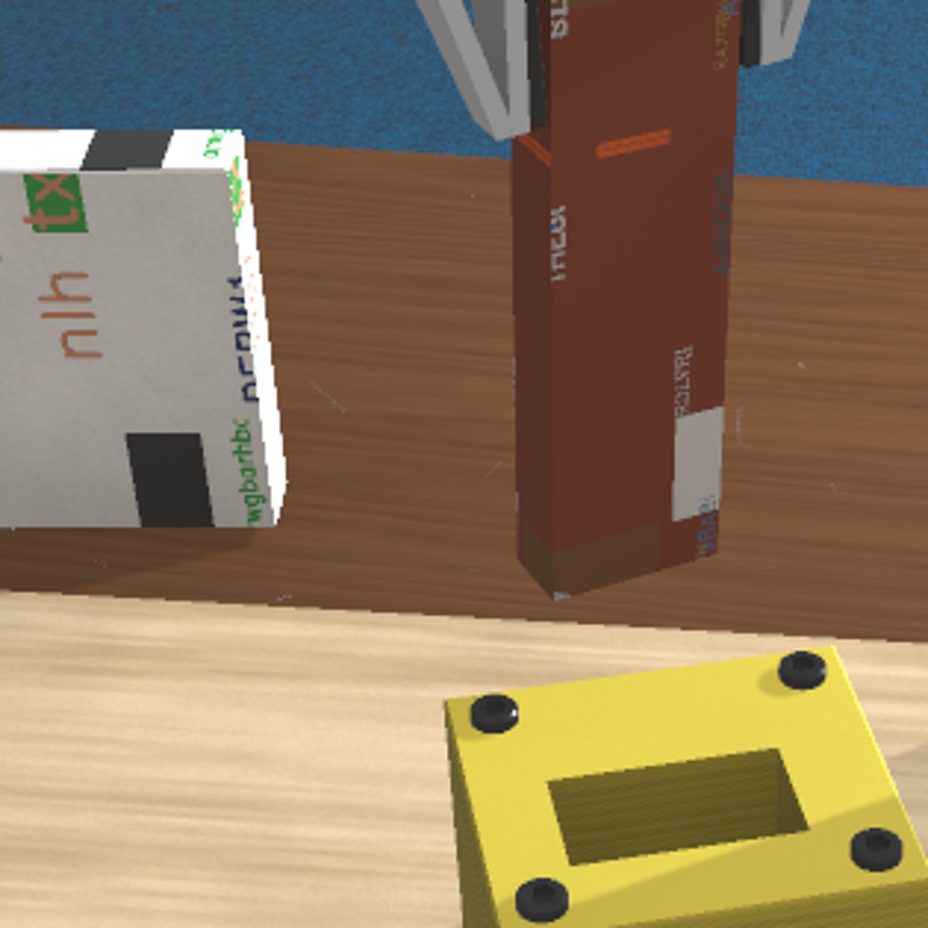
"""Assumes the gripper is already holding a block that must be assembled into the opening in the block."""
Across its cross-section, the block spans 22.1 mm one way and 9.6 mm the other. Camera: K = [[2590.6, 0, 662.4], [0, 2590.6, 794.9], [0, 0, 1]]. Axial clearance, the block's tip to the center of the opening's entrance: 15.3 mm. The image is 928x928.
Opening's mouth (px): [676, 805]
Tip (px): [617, 559]
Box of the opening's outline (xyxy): [546, 747, 810, 866]
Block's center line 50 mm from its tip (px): [623, 176]
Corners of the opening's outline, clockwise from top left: [546, 780], [778, 747], [810, 830], [569, 866]
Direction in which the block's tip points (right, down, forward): [-0.02, 0.77, 0.64]
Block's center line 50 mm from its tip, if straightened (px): [605, 178]
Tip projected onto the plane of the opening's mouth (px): [620, 661]
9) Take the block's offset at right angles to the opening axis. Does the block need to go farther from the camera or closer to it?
Closer to the camera, by 27.9 mm.
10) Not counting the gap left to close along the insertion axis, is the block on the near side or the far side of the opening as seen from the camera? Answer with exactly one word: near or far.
far
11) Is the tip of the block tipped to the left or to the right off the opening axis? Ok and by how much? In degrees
Left, 2°
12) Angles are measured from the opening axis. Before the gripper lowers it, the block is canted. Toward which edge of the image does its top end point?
Right
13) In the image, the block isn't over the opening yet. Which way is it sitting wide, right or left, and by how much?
Left, 6.3 mm
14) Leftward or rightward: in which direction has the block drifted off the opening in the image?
Leftward
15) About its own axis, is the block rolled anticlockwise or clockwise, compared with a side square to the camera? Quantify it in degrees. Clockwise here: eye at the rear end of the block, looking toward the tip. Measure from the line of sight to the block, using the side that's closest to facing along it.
Anticlockwise, 28°
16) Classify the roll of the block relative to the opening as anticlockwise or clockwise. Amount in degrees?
Anticlockwise, 17°
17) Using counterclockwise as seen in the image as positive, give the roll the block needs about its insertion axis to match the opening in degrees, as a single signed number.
-17
